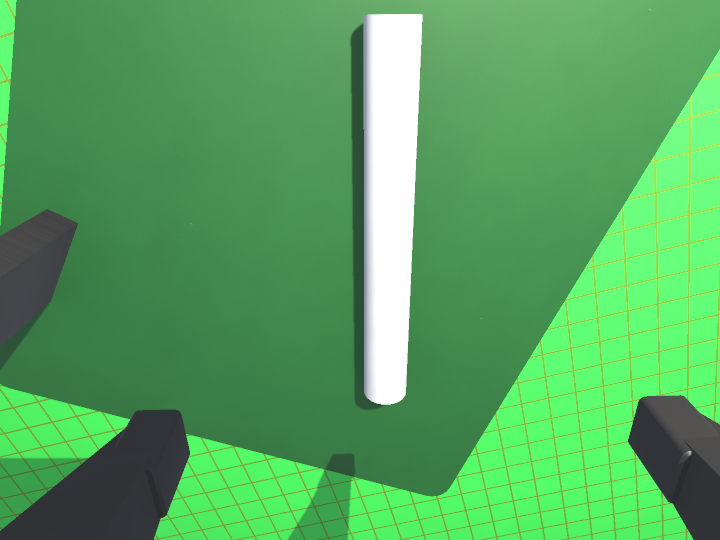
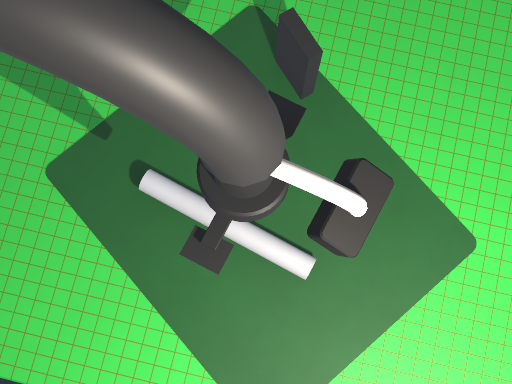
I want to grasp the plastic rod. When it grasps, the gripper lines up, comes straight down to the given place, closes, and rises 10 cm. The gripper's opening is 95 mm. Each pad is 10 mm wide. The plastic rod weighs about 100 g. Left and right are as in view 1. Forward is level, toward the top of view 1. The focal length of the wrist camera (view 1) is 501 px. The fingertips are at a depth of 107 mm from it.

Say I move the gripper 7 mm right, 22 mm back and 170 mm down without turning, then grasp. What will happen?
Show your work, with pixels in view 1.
Open fingertips: (299, 237) and (475, 232)
Their height above the table: 12 mm
Way in: clear.
The fingers overlap it by 14 mm from their tips.
Width at the pads: 25 mm
Once gripped, the pads press on it head-on.
Weight: about 100 g
Center of mass: (388, 234), 2 mm horizontally from the middle of where it's gripped
The pads can hold that.
Answer: It's held firmly, and lifts cleanly.

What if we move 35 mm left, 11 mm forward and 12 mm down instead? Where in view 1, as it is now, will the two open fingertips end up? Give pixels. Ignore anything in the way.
(39, 358) and (461, 346)

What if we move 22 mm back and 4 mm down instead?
(205, 489) and (601, 478)

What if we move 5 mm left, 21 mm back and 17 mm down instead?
(197, 448) and (561, 438)

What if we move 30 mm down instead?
(220, 350) and (574, 340)

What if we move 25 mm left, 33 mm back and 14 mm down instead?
(125, 491) and (482, 480)
